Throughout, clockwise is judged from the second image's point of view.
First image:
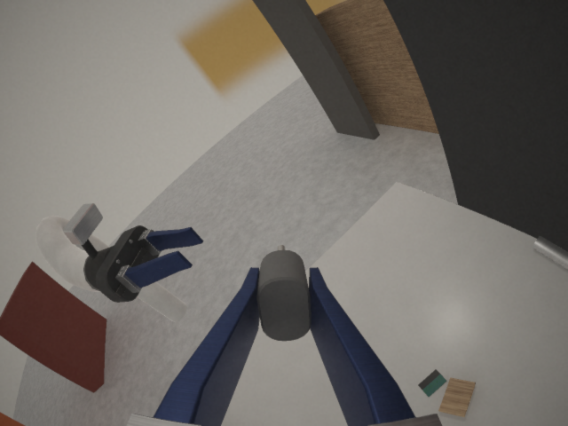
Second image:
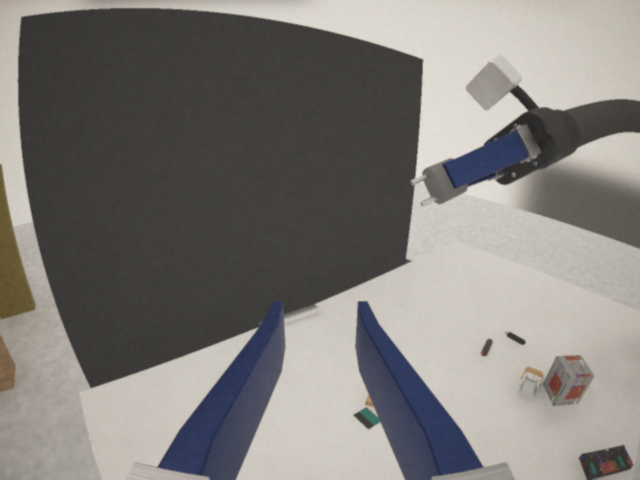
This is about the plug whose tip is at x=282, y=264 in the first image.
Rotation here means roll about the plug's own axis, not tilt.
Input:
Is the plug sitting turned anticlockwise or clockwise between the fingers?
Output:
clockwise
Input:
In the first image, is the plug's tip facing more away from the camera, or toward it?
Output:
away
